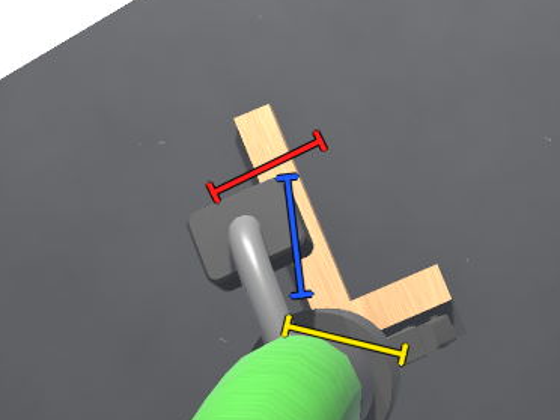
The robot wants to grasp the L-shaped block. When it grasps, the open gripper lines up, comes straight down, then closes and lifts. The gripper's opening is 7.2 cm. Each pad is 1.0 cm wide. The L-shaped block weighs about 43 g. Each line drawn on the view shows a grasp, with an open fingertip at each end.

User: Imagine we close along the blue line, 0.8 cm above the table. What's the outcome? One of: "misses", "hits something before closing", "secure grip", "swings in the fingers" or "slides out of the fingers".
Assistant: hits something before closing
